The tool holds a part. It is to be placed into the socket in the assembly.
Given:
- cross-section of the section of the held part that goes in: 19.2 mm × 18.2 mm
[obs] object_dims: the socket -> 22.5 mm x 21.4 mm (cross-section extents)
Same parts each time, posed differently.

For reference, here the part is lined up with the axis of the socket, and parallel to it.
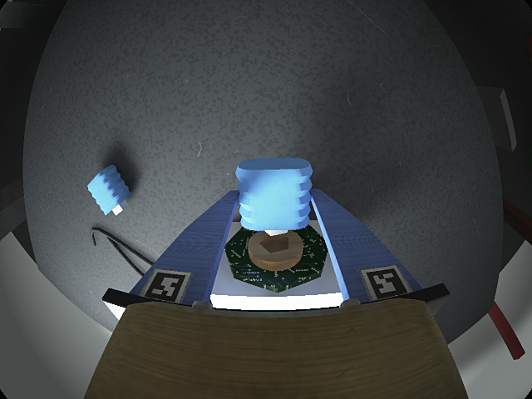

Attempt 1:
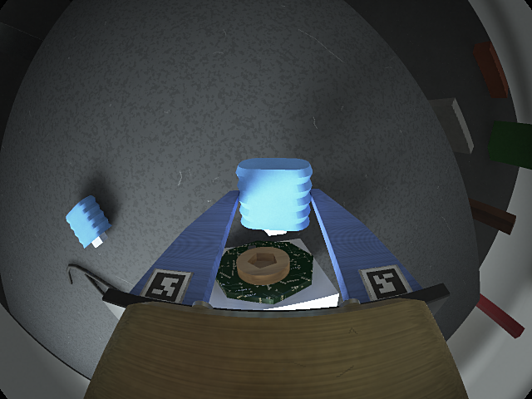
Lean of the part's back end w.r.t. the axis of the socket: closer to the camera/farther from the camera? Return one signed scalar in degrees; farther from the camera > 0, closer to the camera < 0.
-10
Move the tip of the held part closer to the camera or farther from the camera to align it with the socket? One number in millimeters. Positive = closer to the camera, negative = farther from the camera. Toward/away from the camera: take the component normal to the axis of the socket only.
-1.4
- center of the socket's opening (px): [262, 259]
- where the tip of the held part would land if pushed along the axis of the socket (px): [276, 259]
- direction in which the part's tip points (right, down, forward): [0.04, 0.90, 0.44]
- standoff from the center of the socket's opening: 26.1 mm

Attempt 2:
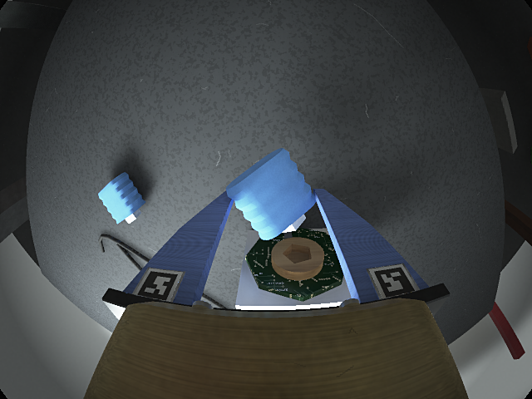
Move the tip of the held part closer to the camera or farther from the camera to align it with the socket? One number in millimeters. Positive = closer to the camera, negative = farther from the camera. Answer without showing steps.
-0.8
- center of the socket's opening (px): [297, 253]
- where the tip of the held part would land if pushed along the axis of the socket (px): [292, 253]
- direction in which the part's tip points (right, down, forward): [0.56, 0.77, 0.30]
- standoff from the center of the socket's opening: 26.9 mm

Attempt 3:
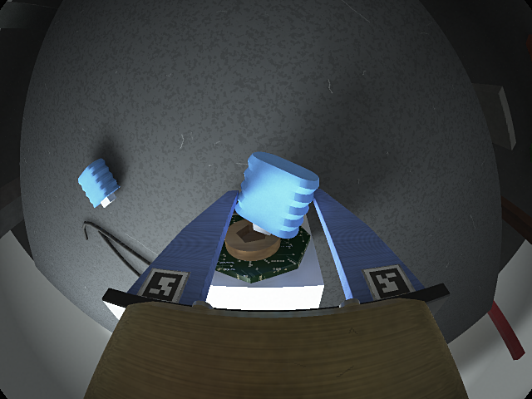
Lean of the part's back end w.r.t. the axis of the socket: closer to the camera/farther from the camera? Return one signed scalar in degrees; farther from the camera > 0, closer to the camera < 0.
-2
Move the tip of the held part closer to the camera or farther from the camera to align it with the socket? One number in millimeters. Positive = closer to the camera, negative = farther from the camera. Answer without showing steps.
-1.5
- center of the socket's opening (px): [252, 232]
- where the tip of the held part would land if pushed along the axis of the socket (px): [264, 233]
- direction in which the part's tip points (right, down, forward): [-0.29, 0.85, 0.43]
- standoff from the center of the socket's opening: 5.7 mm

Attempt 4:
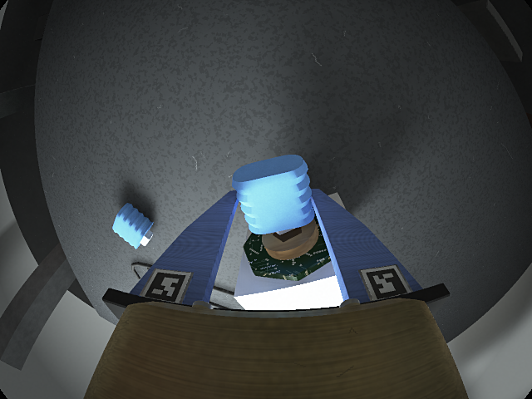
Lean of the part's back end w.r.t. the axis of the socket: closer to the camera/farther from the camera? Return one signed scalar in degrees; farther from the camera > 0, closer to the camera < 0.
-7
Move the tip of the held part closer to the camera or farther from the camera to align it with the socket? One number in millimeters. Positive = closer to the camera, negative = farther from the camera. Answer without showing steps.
3.4
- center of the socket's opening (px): [288, 230]
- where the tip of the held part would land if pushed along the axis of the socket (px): [284, 228]
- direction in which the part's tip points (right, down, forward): [0.25, 0.81, 0.54]
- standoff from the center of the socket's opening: 3.1 mm

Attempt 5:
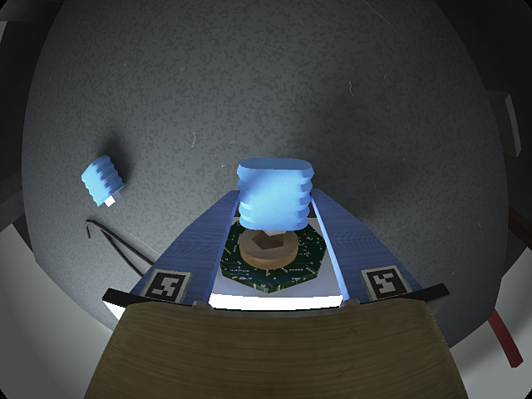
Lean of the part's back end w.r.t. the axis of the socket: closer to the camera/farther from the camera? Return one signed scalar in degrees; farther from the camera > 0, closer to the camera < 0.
0
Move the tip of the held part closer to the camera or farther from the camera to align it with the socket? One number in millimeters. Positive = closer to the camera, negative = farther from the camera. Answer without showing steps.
7.1
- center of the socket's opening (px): [268, 239]
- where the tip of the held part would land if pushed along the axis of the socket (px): [273, 233]
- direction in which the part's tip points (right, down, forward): [-0.01, 0.90, 0.44]
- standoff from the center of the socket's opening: 4.5 mm

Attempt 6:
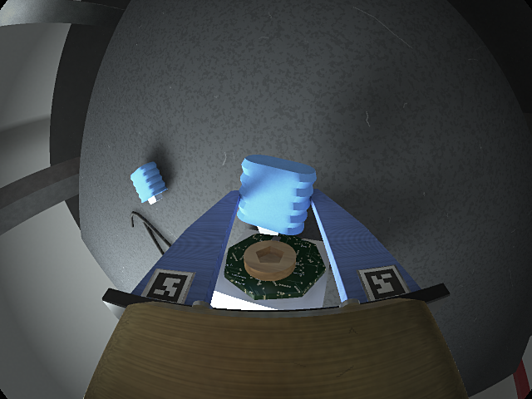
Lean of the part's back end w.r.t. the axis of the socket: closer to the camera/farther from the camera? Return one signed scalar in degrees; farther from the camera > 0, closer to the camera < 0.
-3
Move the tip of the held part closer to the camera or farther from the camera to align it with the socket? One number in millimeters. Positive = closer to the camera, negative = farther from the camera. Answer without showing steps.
-2.6
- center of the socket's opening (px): [269, 254]
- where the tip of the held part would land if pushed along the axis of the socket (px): [269, 256]
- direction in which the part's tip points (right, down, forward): [-0.14, 0.90, 0.42]
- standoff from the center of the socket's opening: 25.5 mm

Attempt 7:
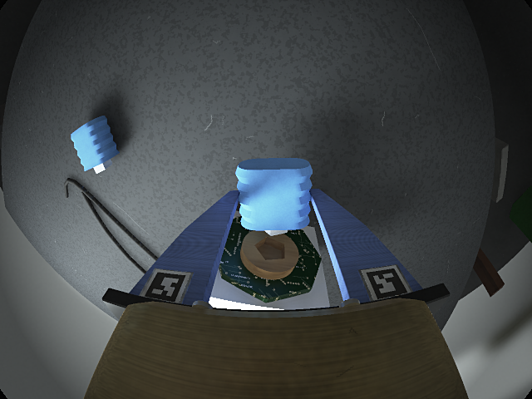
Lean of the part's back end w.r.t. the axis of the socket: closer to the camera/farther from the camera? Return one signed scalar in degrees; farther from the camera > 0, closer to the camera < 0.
3
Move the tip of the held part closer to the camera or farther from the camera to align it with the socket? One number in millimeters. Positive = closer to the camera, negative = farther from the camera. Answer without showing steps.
10.1
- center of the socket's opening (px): [271, 248]
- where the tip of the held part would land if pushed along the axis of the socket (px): [271, 238]
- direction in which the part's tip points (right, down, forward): [0.04, 0.90, 0.44]
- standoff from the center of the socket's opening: 10.0 mm
